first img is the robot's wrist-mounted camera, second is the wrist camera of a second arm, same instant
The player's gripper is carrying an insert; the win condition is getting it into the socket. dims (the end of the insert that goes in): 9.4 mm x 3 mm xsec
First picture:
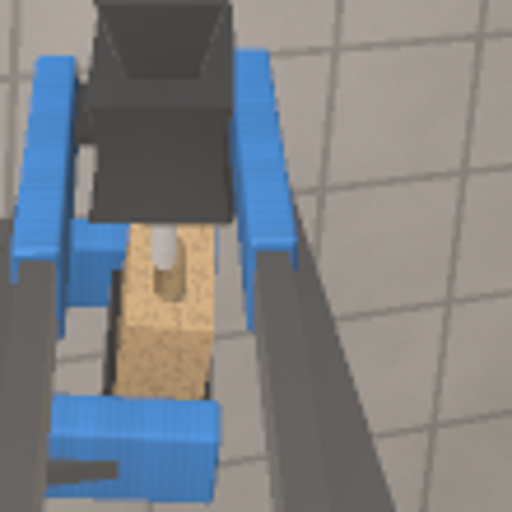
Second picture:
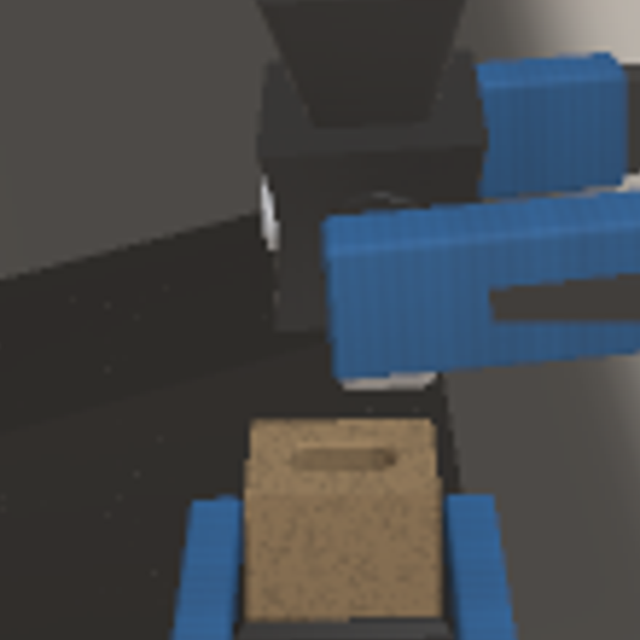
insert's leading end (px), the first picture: (164, 240)
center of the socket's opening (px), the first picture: (171, 264)
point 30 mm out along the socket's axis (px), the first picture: (197, 97)
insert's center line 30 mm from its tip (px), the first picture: (163, 51)
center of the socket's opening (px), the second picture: (342, 455)
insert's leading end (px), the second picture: (388, 378)
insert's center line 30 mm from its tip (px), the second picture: (370, 101)
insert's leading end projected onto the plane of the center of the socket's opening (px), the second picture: (388, 466)
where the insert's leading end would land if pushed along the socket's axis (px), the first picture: (156, 293)
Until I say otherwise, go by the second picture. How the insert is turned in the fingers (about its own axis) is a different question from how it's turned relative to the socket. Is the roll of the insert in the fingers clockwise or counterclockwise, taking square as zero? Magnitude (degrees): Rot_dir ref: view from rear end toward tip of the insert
clockwise, 3°
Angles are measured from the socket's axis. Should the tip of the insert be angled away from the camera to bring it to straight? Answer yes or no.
no
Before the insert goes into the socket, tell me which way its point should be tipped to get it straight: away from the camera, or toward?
Toward
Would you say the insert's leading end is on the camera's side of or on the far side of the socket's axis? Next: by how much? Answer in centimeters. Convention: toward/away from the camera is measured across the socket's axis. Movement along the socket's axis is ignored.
camera's side, 0.2 cm
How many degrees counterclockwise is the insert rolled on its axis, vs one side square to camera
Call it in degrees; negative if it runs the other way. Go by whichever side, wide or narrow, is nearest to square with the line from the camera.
-1
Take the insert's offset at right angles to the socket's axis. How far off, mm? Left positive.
-4 mm
